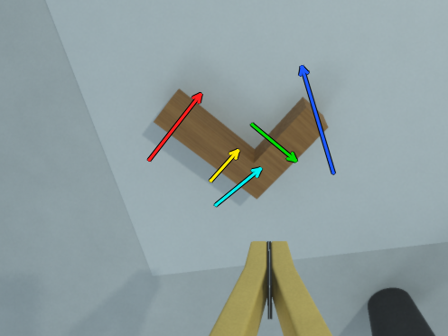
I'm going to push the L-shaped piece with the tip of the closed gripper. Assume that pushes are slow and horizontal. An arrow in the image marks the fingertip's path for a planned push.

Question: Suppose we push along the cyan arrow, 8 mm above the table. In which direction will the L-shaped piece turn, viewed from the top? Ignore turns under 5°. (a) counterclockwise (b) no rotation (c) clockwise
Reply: a
